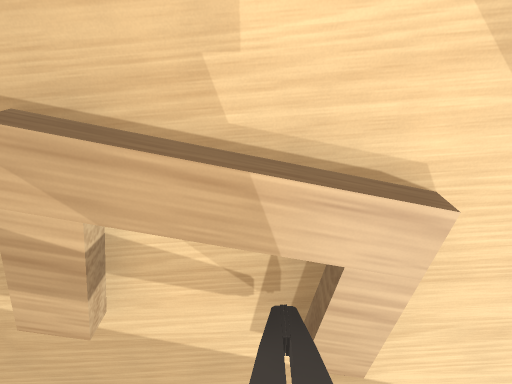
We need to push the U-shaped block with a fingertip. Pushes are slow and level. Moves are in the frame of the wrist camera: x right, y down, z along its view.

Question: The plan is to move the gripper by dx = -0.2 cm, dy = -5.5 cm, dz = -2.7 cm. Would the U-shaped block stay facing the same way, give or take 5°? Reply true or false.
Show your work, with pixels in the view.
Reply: The push goes from (282, 313) to (284, 178).
In the view, it goes mostly up.
The center of mass is at (219, 244). Projected to the push's height, it's at (218, 248).
The push's line passes right of the center of mass.
Pushing up, right of the center of mass, turns it counterclockwise.
Answer: false
